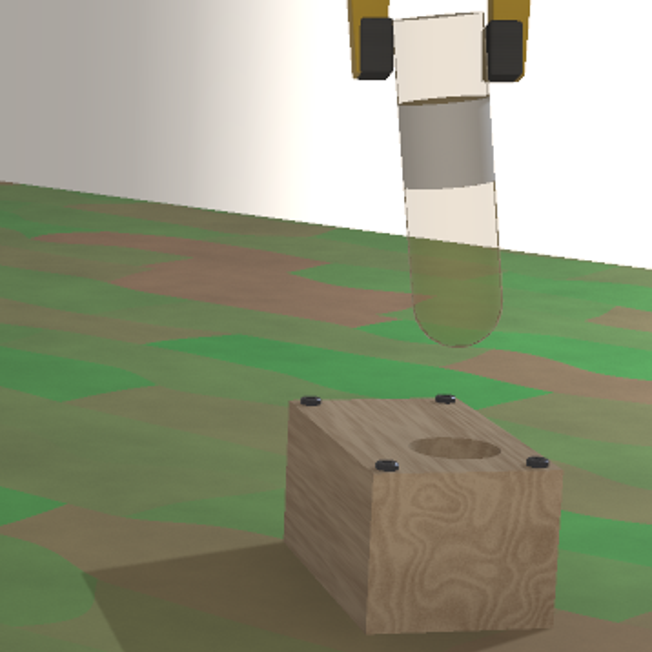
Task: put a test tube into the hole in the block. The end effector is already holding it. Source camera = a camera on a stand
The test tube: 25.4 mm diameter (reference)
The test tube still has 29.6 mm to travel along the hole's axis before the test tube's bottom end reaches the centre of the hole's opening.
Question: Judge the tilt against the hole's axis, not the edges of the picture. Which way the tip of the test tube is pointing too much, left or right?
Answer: It points too much to the right.
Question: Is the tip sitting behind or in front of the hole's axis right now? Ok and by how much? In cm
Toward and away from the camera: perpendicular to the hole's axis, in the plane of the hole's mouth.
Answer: Unclear from this view: probably between 0.50 cm in front and 0.50 cm behind. I'd look again from closer, or from another side.
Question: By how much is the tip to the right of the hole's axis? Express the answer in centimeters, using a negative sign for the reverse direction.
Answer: +0.01
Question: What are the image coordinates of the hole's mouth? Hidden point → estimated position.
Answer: (454, 448)
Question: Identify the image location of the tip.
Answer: (460, 346)
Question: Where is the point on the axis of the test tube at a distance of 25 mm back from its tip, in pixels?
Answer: (454, 258)
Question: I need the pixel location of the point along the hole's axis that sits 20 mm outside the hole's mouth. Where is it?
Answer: (458, 379)
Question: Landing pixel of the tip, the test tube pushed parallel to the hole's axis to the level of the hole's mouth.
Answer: (454, 448)
